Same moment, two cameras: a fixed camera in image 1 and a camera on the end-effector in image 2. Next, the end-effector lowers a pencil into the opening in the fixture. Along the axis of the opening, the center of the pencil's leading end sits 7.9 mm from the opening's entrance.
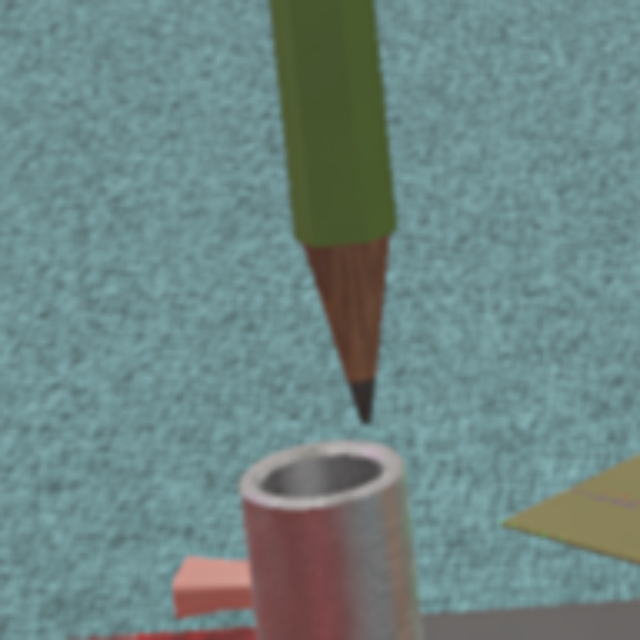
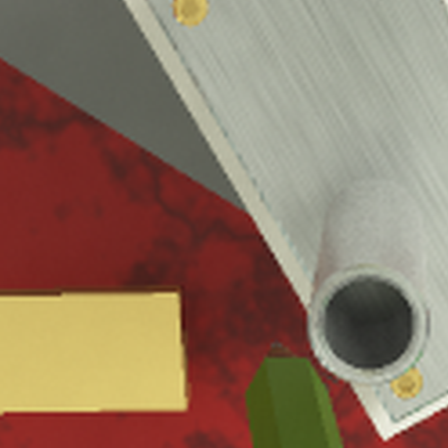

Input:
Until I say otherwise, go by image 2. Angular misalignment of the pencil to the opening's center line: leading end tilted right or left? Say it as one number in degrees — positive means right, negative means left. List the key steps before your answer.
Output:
Leading end at (276, 345)
30 mm back along its center line: (294, 429)
If it were straight, that would be at (260, 415)
The difference has a component of 32.8 px right
At about 9.15 px/mm, that's 32.8 / 9.15 = 3.6 mm
Its tail end leans asin(3.6 / 30) = 7° that way, so its leading end points left
Final answer: -7
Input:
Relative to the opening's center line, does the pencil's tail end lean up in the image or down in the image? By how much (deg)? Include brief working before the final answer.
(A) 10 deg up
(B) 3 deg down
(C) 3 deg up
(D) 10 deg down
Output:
Leading end at (276, 345)
30 mm back along its center line: (294, 429)
If it were straight, that would be at (260, 415)
The difference has a component of 14.3 px down in the image
At about 8.88 px/mm, that's 14.3 / 8.88 = 1.6 mm
Its tail end leans asin(1.6 / 30) = 3° that way, so its leading end points up in the image
Final answer: B
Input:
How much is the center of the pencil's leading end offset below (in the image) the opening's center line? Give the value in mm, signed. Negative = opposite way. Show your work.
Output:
Leading end at (276, 345), opening at (368, 326)
Gap along the axis ≈ 7.9 mm
Pushed straight in, it lands at (280, 329)
Its miss has a component of 3.3 px down in the image
Scale that way ≈ 7.82 px/mm
Offset = 3.3 / 7.82 = 0.4 mm
Final answer: 0.4
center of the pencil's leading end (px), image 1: (366, 424)
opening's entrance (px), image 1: (321, 470)
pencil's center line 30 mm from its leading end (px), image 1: (332, 102)
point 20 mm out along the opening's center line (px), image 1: (299, 270)
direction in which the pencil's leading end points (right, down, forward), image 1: [0.09, 0.99, 0.08]
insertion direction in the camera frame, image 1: [0.07, 0.98, 0.21]
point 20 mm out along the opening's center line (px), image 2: (366, 368)
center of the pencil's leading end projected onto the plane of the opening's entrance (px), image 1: (375, 504)
